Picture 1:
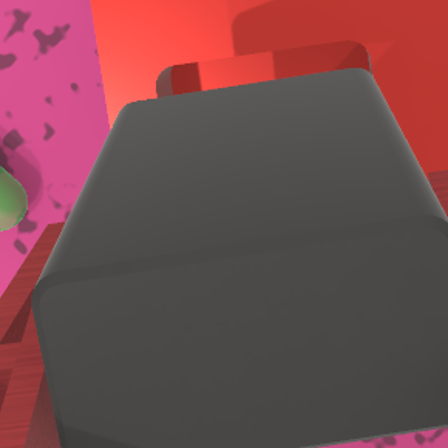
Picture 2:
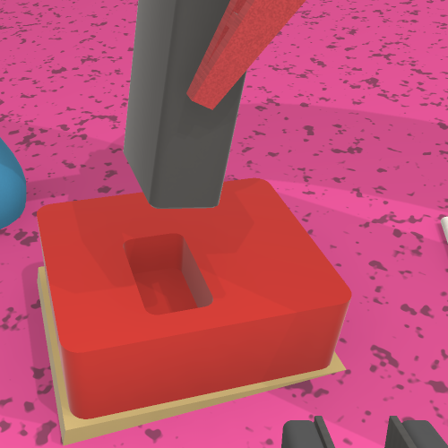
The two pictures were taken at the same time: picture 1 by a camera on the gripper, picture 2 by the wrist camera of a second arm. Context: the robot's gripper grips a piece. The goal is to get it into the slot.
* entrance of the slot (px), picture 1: x=268, y=113
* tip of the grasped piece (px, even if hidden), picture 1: x=254, y=150
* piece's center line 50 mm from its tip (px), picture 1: x=257, y=325
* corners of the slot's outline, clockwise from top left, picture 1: x=152, y=68, x=367, y=37, x=385, y=159, x=171, y=188
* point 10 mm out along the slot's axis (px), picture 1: x=264, y=123
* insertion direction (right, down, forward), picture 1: [0.05, -0.05, 1.00]
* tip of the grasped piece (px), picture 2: x=167, y=178
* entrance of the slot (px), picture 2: x=165, y=270
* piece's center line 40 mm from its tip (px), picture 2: x=190, y=30
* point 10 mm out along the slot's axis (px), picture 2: x=166, y=246
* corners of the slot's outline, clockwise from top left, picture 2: x=120, y=240, x=181, y=231, x=216, y=304, x=147, y=316
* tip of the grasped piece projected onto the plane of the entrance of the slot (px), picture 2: x=165, y=270
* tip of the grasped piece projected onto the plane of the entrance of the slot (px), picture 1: x=269, y=112
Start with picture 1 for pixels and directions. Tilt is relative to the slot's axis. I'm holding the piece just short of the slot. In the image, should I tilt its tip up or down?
Down
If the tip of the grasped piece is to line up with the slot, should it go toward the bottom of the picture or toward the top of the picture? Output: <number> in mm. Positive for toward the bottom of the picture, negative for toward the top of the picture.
0.2
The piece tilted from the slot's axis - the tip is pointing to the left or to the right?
left
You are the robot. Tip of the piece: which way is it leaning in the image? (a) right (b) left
b
